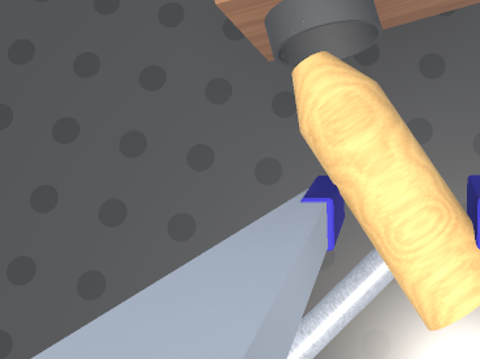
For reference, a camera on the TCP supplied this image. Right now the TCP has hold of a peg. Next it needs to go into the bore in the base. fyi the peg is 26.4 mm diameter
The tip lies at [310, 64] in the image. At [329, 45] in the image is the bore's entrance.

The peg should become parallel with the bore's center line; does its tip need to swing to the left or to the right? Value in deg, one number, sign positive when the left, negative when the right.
-17
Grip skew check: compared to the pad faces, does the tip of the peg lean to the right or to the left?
Left
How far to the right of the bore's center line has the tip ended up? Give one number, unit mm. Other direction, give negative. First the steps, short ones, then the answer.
Tip at [310, 64], bore at [329, 45]
Gap along the axis ≈ 3.9 mm
Pushed straight in, it lands at [307, 51]
Its miss has a component of 23.0 px to the left
Scale that way ≈ 3.44 px/mm
Offset = 23.0 / 3.44 = 6.7 mm
Answer: -6.7
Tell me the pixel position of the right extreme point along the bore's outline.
[378, 32]
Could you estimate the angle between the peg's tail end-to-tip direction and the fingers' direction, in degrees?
75
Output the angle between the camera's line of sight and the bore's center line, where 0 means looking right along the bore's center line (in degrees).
70
